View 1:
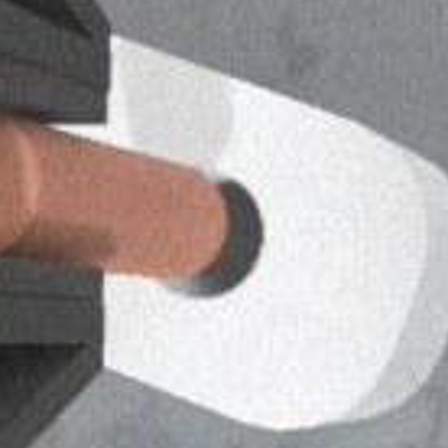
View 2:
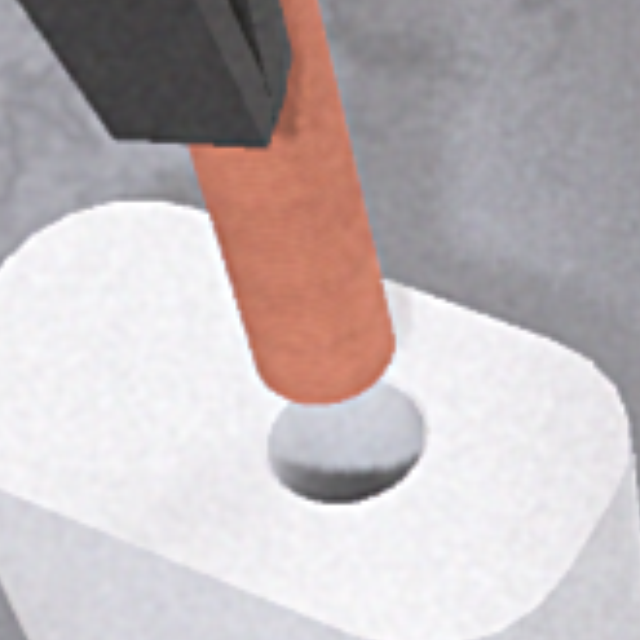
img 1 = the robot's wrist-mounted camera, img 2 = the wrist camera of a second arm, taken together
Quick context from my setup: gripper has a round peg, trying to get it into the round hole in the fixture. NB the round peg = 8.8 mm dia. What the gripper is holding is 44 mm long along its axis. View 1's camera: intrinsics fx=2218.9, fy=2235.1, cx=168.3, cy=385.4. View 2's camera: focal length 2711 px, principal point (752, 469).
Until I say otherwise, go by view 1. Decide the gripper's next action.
It's lined up and straight, so push it straight in.
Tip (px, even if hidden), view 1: (173, 222)
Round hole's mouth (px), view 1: (200, 233)
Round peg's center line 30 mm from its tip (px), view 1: (44, 197)
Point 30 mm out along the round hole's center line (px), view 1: (83, 211)
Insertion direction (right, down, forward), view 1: [0.27, -0.02, 0.96]
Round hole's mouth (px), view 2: (345, 436)
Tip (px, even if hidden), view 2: (326, 355)
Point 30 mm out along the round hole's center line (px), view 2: (259, 113)
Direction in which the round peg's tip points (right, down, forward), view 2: [0.04, 0.58, 0.81]
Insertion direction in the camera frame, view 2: [0.04, 0.58, 0.81]
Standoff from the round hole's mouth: 8 mm
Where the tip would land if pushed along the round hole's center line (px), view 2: (346, 430)
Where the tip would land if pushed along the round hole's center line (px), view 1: (200, 227)
